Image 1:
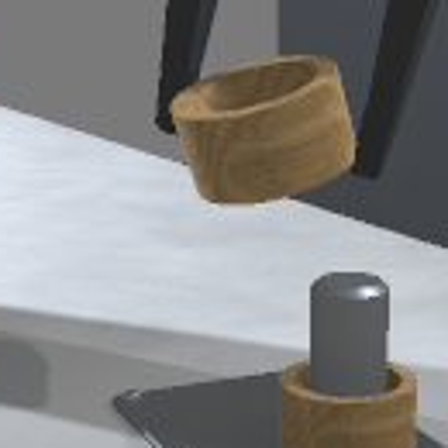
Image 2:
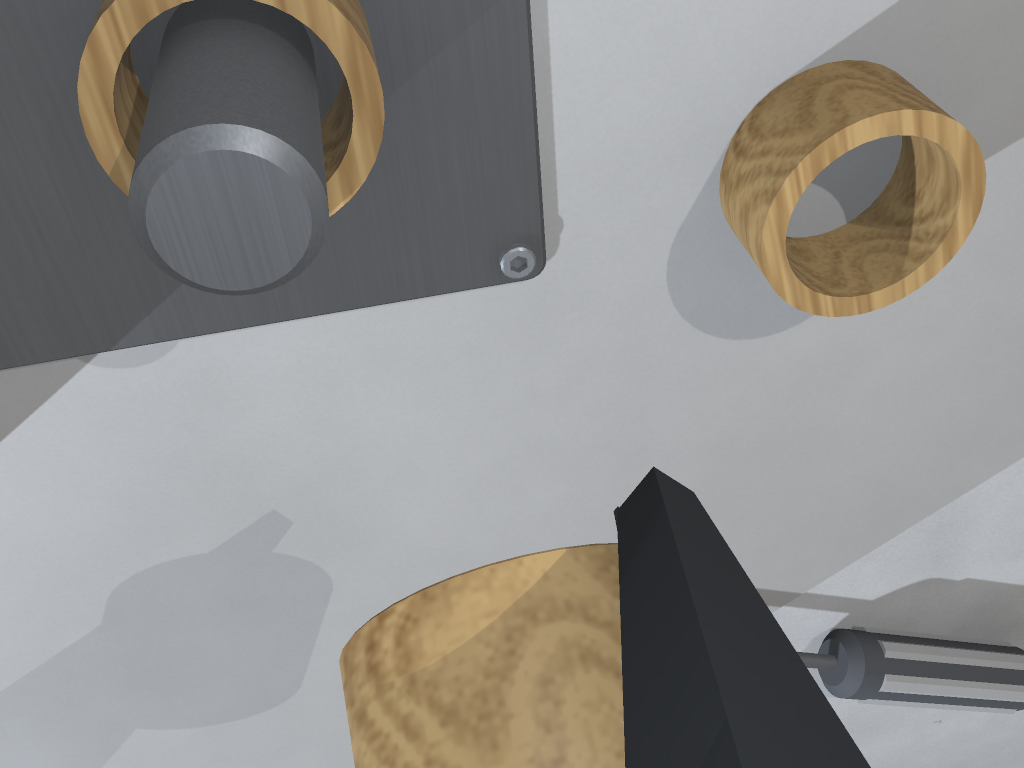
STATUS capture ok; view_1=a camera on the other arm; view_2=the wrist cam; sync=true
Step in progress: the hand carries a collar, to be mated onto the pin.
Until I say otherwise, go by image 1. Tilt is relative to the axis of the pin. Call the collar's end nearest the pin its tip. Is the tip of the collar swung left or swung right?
It's swung right.
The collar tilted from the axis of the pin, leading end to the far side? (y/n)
yes
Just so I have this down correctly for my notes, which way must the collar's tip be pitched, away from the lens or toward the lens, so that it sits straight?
Toward
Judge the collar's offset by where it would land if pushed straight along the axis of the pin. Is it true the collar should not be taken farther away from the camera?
No
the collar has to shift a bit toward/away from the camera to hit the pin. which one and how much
away, 35.8 mm
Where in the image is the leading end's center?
(277, 169)
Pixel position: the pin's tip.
(350, 279)
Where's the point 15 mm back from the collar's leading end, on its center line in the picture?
(260, 109)
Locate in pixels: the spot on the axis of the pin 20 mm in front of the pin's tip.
(352, 207)
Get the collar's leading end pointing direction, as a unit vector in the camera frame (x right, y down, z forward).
[0.20, 0.82, 0.53]
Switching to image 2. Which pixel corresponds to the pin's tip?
(230, 223)
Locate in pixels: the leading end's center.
(523, 624)
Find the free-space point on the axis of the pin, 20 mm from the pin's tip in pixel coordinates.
(224, 328)
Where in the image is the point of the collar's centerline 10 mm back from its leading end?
(546, 718)
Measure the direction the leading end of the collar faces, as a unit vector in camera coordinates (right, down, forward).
[-0.23, -0.82, 0.52]
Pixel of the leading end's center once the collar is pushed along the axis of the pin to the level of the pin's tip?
(470, 406)
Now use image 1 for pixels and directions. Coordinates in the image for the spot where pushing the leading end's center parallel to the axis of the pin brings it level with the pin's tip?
(277, 316)
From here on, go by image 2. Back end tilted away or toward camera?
away
